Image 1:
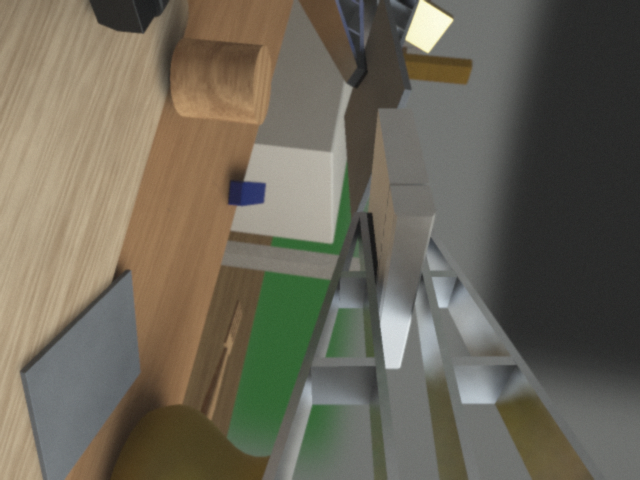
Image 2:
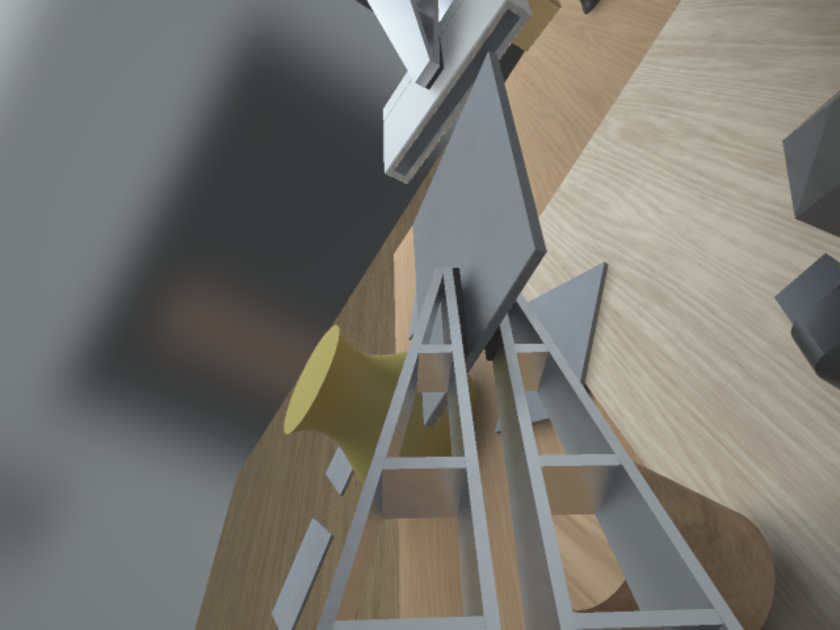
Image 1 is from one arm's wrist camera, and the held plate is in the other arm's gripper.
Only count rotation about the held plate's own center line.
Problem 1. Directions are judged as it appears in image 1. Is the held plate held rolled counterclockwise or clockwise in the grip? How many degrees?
counterclockwise, 17°

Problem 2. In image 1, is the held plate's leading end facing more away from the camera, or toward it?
toward

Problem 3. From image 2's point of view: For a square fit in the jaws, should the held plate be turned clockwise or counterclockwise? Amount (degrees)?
counterclockwise, 17°

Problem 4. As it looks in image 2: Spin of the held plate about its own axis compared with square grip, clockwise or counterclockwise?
clockwise
